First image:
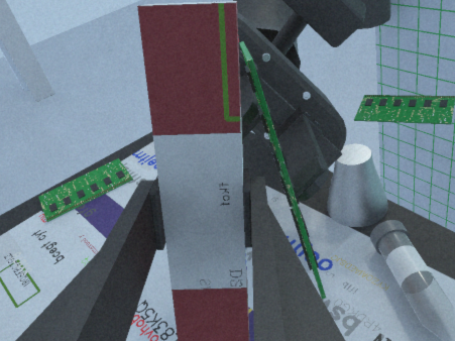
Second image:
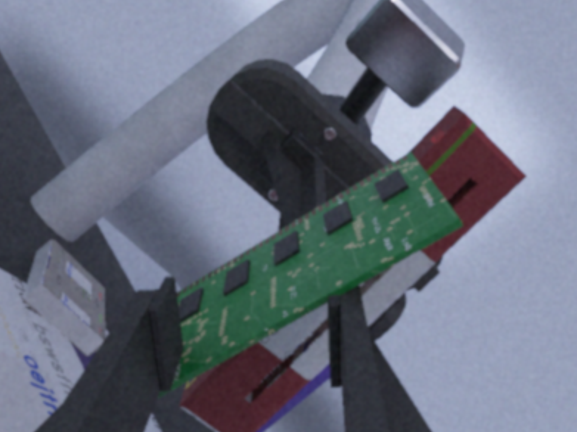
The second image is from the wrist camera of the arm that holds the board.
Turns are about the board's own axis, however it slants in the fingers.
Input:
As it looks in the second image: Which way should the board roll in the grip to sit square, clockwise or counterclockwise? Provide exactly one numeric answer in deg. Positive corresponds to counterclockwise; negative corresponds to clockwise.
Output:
-29.9
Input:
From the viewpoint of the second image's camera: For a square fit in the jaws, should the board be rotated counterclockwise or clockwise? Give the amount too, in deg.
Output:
Clockwise, 29.9°
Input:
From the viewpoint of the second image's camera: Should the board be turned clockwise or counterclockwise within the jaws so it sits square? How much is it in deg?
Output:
Clockwise, 29.9°
